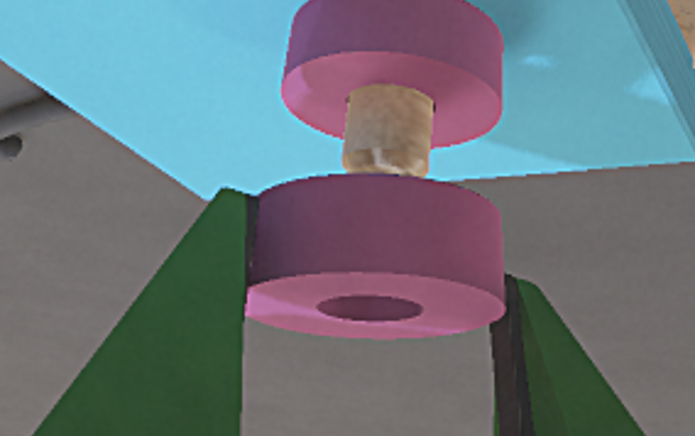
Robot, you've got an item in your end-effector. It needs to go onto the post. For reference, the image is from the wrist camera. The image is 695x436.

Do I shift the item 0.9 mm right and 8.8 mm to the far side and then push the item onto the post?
No. Tilt the item's back end 4 degrees left, pivoting on its leading end. Then make that move, and guide it straight on.

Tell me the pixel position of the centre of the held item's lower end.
[373, 216]

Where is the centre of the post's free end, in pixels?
[383, 177]

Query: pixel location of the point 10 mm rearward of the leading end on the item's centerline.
[370, 300]

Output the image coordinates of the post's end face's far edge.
[382, 189]

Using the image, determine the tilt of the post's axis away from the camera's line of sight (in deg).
69

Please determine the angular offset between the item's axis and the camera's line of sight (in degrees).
73

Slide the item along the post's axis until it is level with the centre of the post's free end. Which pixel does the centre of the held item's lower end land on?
[379, 152]

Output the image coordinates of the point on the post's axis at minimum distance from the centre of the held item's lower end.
[377, 239]

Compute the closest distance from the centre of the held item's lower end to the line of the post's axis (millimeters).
8.8
